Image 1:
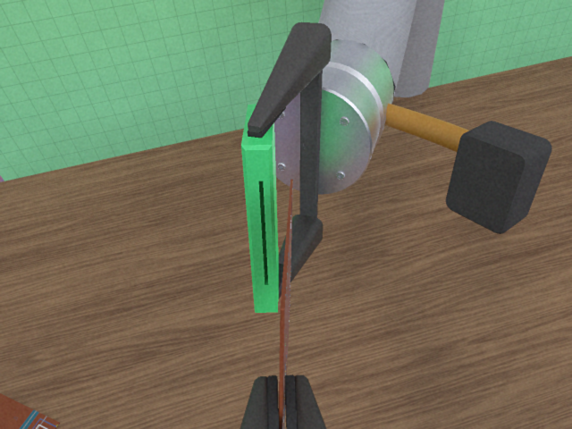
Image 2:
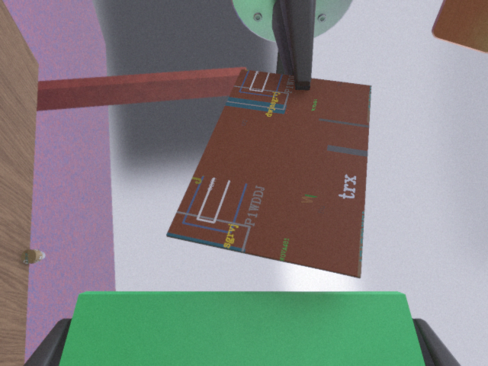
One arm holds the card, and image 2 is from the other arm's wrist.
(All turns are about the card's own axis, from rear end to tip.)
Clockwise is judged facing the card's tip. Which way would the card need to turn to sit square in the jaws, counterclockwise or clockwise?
Clockwise
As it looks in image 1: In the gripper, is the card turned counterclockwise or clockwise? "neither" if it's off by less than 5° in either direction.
neither
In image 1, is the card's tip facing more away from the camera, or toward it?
Away
